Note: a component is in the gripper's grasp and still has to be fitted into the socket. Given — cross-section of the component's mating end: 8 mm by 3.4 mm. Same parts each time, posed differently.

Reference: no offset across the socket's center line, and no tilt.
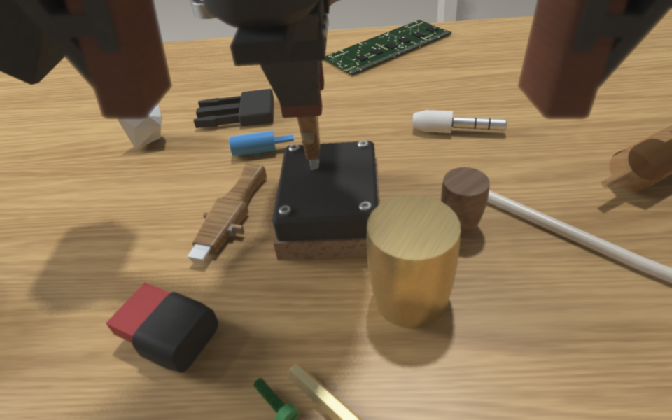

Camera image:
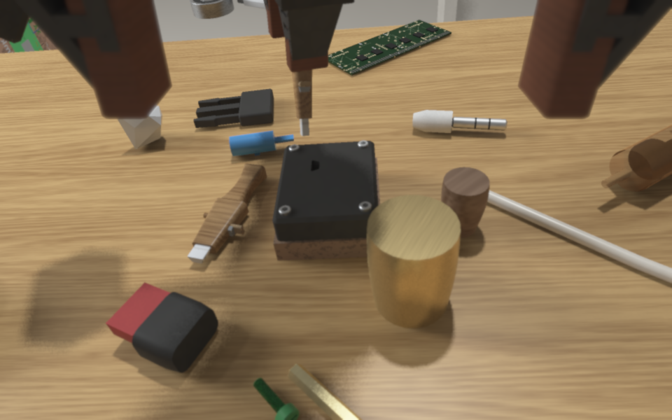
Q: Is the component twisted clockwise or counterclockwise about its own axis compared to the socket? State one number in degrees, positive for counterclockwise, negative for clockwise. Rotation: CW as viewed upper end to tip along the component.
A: 13.1
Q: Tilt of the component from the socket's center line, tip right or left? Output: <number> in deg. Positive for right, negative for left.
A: -5.7
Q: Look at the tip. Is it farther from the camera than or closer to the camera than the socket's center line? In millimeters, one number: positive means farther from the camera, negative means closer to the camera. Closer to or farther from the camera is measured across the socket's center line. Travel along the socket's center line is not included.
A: 0.9
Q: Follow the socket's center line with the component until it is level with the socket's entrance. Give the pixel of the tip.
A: (309,165)

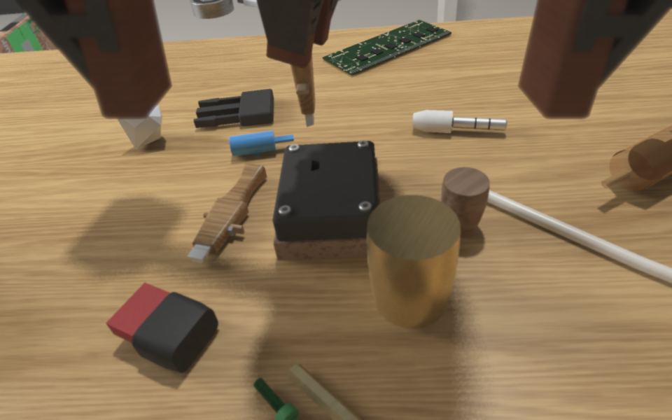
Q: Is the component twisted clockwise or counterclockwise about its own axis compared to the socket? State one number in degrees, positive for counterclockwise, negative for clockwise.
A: 0.6
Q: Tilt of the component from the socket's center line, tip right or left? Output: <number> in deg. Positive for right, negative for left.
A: 0.0
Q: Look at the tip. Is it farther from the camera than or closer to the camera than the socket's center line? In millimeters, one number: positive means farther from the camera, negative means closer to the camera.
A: 6.6
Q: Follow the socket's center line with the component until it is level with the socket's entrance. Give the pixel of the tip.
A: (315,157)

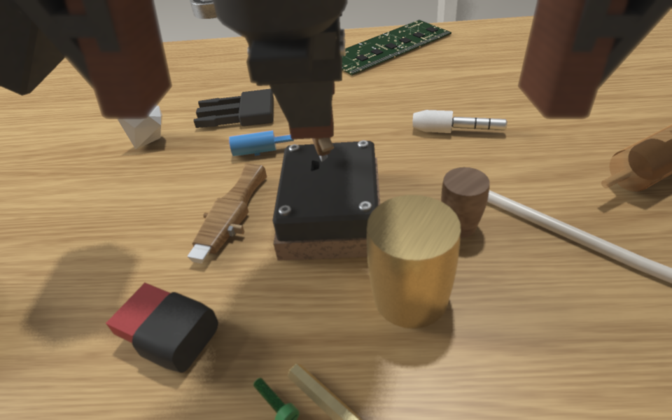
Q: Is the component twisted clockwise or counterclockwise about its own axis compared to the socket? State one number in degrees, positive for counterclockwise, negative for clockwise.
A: 19.0
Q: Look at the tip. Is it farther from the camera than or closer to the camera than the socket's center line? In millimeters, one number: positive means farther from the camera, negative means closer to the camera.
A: 2.3
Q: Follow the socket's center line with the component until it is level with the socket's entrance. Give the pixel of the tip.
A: (323,161)

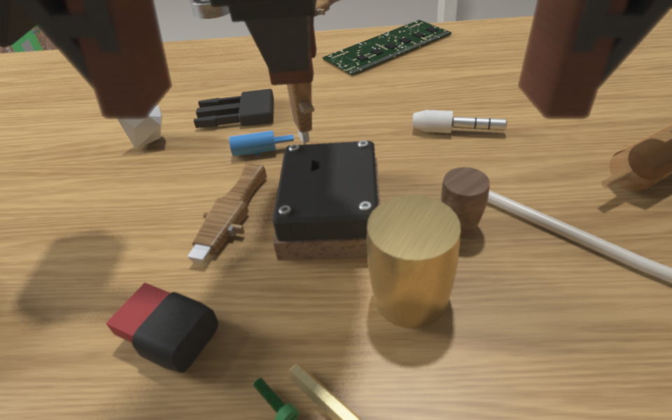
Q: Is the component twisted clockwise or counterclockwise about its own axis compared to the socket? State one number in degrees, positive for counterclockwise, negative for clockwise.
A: 21.0
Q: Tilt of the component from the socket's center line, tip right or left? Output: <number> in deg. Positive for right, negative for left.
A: -2.2
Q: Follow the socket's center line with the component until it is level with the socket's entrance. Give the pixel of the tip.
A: (308,166)

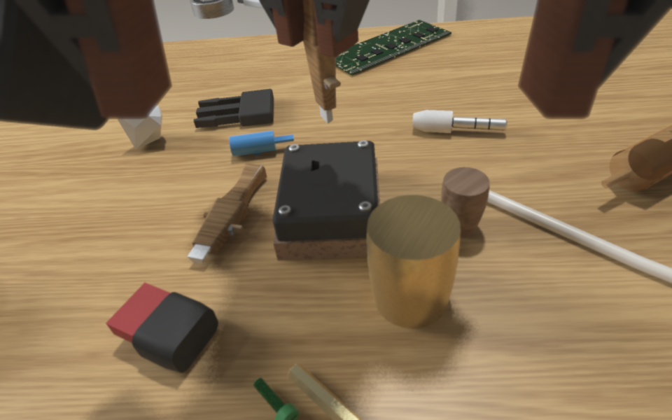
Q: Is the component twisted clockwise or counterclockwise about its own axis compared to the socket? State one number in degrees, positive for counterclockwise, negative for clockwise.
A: 26.5
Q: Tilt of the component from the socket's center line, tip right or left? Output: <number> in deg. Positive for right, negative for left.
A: 0.0
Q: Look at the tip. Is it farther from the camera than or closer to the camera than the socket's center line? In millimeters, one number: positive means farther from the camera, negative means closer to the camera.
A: 3.4
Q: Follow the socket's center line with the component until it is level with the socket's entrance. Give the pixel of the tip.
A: (332,159)

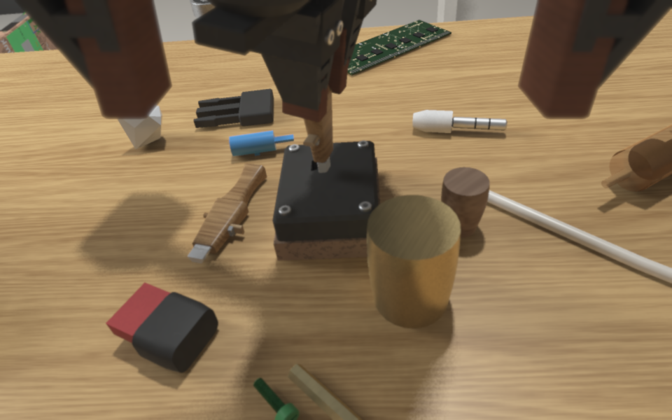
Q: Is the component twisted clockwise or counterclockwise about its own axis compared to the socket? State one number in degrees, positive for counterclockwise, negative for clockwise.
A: -18.8
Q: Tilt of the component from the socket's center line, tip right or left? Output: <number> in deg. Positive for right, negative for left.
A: 0.0
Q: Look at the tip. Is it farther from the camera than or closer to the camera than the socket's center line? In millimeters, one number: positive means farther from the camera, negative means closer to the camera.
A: -7.6
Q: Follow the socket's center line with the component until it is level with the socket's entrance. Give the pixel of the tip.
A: (326,174)

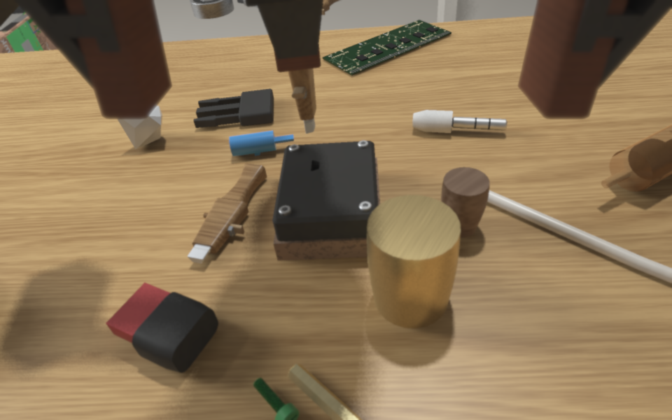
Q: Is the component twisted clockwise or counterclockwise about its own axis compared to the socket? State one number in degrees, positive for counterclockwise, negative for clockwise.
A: -4.3
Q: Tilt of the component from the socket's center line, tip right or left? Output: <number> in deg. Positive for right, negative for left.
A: 1.0
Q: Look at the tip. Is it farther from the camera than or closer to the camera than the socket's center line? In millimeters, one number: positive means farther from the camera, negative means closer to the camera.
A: -3.9
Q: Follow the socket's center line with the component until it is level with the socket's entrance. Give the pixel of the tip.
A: (316,170)
